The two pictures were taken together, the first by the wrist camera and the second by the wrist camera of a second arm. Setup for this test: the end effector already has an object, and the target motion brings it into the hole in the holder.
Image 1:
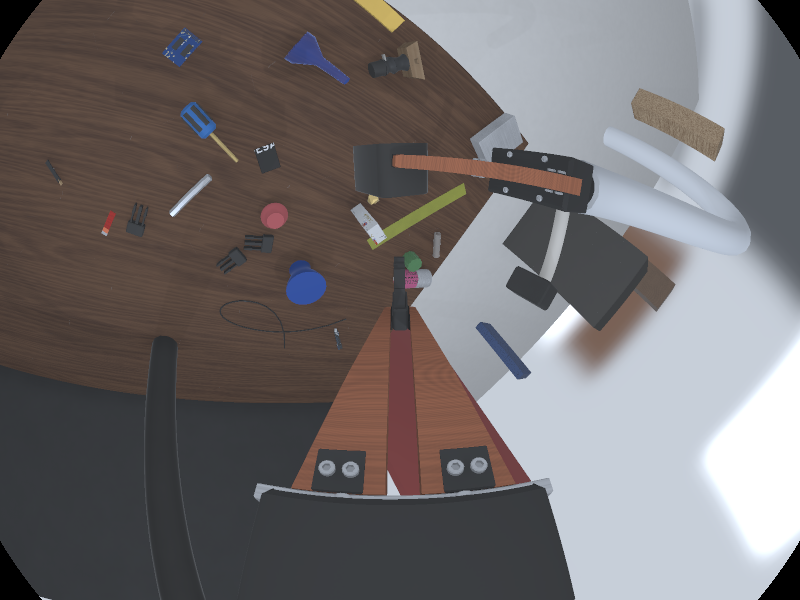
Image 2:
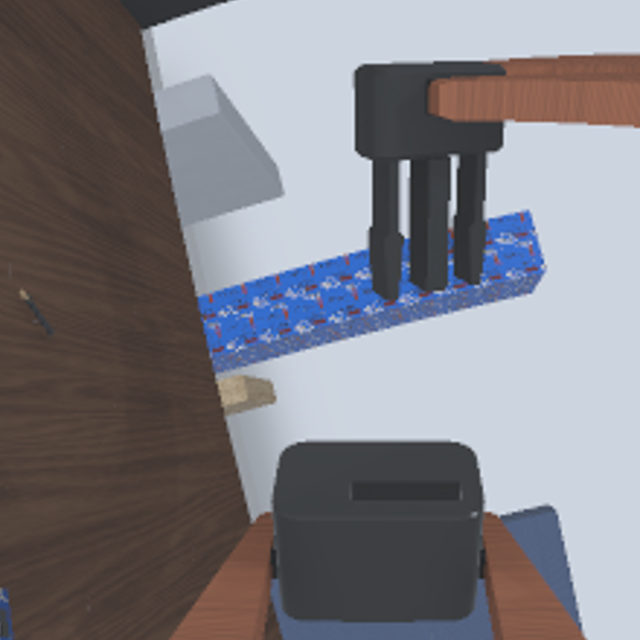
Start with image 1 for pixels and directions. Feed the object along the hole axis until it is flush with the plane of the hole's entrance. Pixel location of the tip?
(397, 193)
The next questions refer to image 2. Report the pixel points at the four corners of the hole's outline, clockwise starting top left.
(351, 480), (460, 480), (463, 500), (350, 500)
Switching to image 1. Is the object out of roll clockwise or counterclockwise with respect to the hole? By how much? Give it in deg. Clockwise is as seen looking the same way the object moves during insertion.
29° counterclockwise
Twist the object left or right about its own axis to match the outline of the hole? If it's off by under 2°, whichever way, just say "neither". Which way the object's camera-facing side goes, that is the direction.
Right
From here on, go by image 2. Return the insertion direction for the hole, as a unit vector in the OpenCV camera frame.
[0.00, 0.82, 0.57]
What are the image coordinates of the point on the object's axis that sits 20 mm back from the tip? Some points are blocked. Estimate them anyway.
(430, 174)
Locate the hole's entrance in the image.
(406, 490)
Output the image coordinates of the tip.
(427, 286)
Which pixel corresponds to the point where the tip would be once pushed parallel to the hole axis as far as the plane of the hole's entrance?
(421, 476)
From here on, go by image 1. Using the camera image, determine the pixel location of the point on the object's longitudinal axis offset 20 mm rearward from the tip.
(399, 293)
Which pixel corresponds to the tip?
(399, 262)
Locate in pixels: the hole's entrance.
(402, 191)
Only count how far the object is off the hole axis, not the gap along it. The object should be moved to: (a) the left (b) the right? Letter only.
b
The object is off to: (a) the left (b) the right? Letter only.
a
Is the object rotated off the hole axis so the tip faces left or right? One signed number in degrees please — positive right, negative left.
0
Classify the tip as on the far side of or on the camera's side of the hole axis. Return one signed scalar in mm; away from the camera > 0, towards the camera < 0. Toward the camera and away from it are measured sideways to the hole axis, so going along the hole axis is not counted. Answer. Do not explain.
-5.1
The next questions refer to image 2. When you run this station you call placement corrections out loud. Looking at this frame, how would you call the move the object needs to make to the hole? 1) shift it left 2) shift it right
1
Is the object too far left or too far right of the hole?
right
